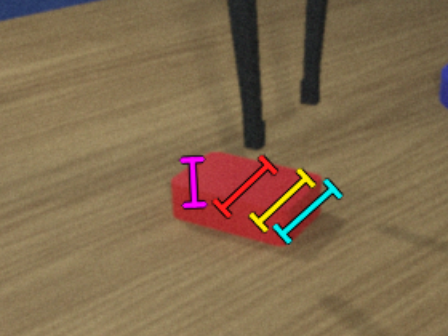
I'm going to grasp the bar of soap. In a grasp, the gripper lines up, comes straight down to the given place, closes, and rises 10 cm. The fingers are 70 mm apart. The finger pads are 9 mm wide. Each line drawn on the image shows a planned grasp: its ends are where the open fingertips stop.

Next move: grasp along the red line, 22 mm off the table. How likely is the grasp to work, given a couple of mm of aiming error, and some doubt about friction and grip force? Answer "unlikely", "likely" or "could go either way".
likely
